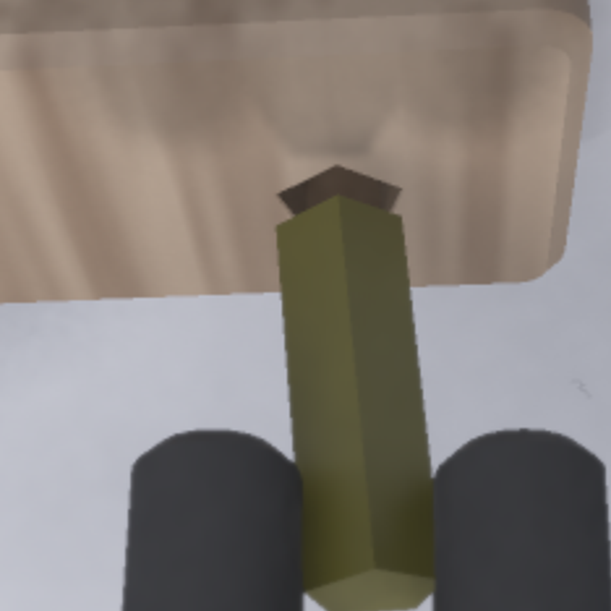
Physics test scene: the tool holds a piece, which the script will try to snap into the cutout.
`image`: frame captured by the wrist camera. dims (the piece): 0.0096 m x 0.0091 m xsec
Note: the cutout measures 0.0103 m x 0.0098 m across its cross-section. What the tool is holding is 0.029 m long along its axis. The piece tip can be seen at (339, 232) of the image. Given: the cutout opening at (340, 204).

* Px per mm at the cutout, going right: 12.0
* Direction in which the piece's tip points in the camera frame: [-0.09, -0.91, 0.41]
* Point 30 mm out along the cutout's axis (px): (345, 540)
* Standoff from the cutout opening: 8 mm
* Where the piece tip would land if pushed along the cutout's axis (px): (338, 146)
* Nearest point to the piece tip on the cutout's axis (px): (342, 285)
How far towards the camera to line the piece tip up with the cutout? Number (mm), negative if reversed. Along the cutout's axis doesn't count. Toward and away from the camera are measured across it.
-8
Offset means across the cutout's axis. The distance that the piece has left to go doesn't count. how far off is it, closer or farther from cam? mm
closer, 8 mm
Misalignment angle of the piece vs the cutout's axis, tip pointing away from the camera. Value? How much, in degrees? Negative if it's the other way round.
0
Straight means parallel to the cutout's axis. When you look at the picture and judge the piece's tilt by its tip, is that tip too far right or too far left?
The tip is too far left.
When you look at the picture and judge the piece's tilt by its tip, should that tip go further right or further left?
The tip should go further right.
